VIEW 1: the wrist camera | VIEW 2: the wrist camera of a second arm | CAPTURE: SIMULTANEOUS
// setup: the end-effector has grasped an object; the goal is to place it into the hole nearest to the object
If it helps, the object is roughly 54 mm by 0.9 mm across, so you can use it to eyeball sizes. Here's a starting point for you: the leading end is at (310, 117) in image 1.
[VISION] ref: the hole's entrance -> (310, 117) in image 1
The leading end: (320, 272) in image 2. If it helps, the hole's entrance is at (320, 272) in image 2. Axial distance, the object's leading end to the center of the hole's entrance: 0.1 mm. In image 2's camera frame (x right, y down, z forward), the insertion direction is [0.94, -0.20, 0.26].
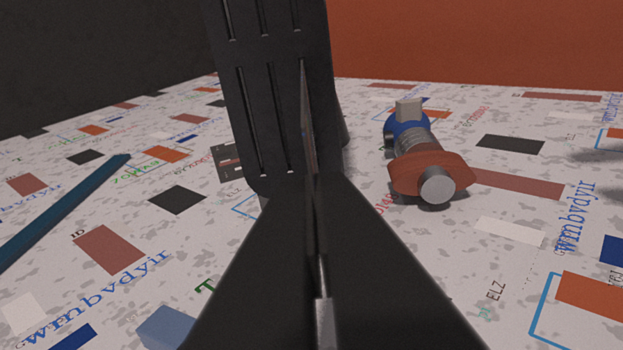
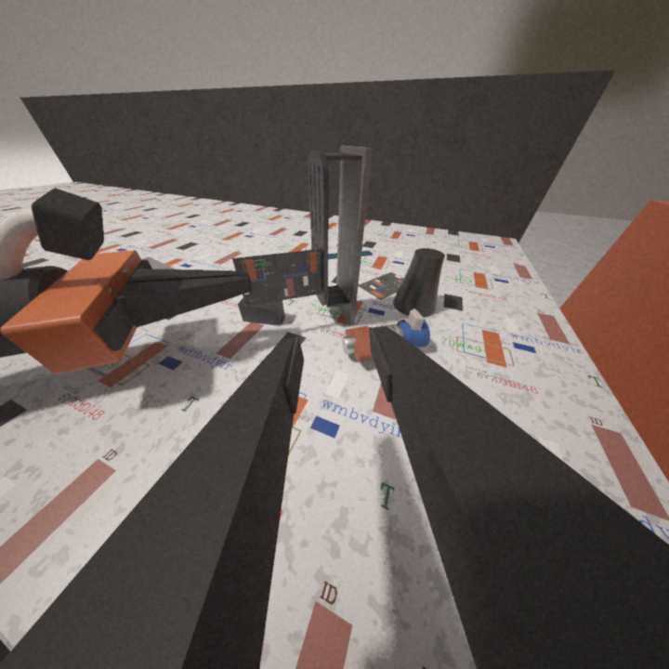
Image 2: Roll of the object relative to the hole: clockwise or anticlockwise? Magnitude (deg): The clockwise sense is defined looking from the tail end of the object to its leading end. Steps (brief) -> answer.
Across its leading end, its midline runs from (320, 249) to (321, 292)
Matched to the hole, that would run from (320, 249) to (321, 292)
So it's rolled about 0°
Answer: 0°
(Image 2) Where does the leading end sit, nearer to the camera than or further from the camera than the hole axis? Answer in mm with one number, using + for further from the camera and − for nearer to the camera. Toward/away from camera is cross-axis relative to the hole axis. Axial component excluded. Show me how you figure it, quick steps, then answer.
Image 2: leading end at (320, 272), hole at (320, 272)
Image 1: leading end at (310, 117), hole at (310, 117)
Let g be the gap along the axis, d the offset away from image 2's camera, and s the offset downward in image 2
s ≈ 0.0 mm
In image 2 it looks 0.1 mm out along the axis: 0.97 g + 0.25 d = 0.1
In image 1 it looks 0.0 mm across the axis (right is positive): -0.86 d + 0.52 s = 0.0
Solving: g = 0.1 mm, d = 0.0 mm
Answer: 0.0
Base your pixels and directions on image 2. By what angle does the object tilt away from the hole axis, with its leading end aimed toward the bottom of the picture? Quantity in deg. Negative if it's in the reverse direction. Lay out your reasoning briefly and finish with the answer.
Leading end at (320, 272)
50 mm back along its center line: (275, 279)
If it were straight, that would be at (275, 279)
The difference has a component of 0.0 px toward the top of the picture
At about 0.98 px/mm, that's 0.0 / 0.98 = 0.0 mm
Its tail end leans asin(0.0 / 50) = 0° that way
Answer: 0
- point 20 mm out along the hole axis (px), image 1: (311, 132)
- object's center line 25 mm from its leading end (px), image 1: (311, 136)
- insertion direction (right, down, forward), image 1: [-0.03, -0.46, 0.89]
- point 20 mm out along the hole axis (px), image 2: (303, 275)
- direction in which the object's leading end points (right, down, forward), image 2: [0.94, -0.20, 0.26]
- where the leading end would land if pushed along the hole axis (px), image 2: (320, 272)
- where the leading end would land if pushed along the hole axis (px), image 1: (310, 117)
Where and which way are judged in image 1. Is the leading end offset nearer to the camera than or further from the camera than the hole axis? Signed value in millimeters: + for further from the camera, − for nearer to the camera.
0.0
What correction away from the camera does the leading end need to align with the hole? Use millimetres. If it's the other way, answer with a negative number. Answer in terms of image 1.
0.0
